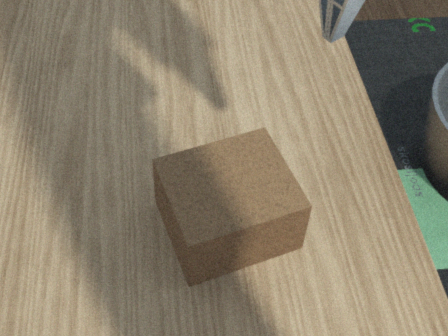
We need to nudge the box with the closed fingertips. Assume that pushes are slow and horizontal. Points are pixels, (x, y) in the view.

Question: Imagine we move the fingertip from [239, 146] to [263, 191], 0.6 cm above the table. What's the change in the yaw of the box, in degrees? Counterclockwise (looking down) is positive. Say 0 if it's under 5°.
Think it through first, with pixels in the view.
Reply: In the view, it goes mostly down.
The center of mass is at [228, 204]. Projected to the push's height, it's at [227, 219].
The push's line passes right of the center of mass.
Pushing down, right of the center of mass, turns it clockwise.
Answer: -28
